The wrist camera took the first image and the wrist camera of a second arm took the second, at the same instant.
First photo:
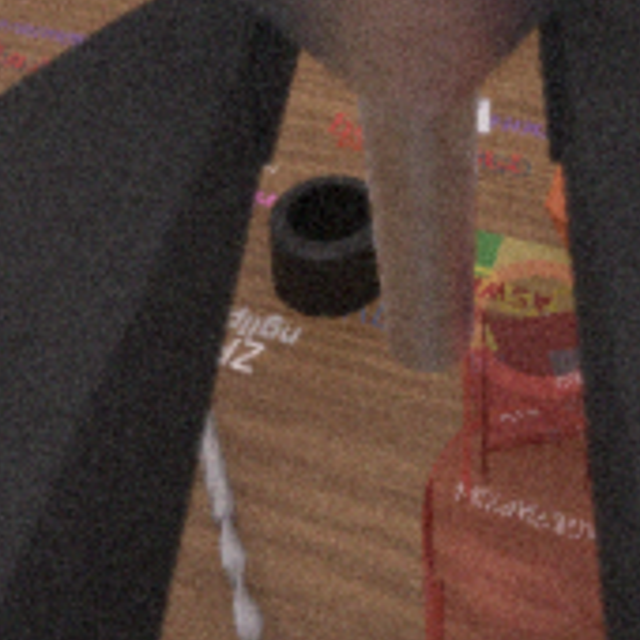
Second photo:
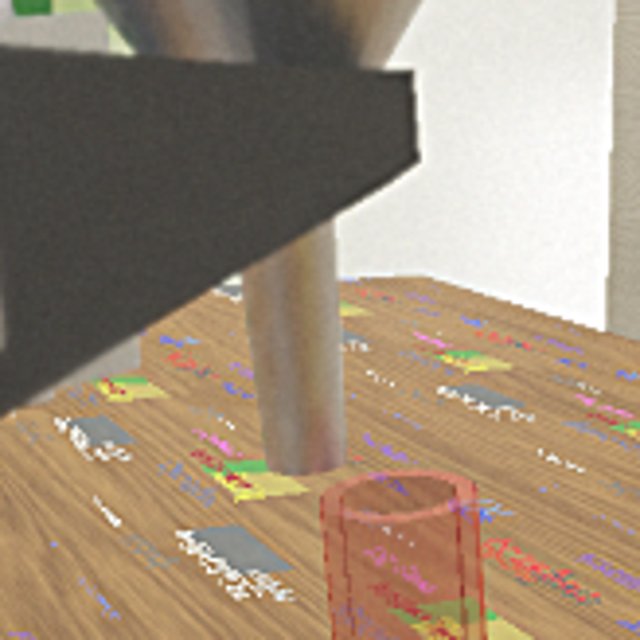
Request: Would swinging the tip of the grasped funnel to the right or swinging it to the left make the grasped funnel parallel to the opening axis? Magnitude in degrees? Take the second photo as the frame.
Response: 1 degree left
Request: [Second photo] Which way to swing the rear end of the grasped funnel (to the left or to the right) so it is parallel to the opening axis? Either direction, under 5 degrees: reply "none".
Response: none
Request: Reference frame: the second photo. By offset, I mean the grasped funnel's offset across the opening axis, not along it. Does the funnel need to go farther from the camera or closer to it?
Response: Closer to the camera, by 7.4 mm.
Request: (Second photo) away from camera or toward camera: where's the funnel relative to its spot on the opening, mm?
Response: away from camera, 7.4 mm
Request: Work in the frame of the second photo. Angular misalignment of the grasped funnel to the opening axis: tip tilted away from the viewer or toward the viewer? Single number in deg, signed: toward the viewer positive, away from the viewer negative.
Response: 1
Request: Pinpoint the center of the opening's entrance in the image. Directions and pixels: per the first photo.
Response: x=540, y=323
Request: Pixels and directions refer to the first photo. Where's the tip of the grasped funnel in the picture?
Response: x=430, y=333
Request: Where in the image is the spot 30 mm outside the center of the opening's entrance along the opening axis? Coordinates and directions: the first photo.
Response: x=548, y=101
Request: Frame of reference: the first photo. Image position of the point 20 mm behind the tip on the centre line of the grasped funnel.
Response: x=422, y=187
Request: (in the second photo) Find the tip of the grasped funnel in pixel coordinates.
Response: x=307, y=463
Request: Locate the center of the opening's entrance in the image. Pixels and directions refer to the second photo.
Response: x=398, y=494
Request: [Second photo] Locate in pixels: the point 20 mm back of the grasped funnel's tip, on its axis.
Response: x=290, y=285
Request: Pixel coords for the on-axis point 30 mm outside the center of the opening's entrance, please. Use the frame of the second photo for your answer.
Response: x=378, y=216
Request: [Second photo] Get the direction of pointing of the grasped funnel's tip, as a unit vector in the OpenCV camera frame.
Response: [0.05, 0.96, 0.27]
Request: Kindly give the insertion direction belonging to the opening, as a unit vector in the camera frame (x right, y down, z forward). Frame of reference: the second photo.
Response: [0.04, 0.96, 0.28]
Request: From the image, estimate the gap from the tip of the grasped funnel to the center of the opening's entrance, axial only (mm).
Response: 2.0
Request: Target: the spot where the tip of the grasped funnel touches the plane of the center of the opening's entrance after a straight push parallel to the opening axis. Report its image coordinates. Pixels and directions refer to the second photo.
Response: x=308, y=480
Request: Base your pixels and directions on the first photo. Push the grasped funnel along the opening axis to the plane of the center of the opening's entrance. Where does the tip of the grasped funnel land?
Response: x=430, y=346
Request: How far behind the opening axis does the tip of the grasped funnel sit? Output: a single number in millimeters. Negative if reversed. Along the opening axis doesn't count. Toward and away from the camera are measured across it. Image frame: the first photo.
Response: -3.1
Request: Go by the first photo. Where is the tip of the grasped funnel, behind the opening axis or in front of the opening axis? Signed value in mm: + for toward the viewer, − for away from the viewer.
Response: 3.1
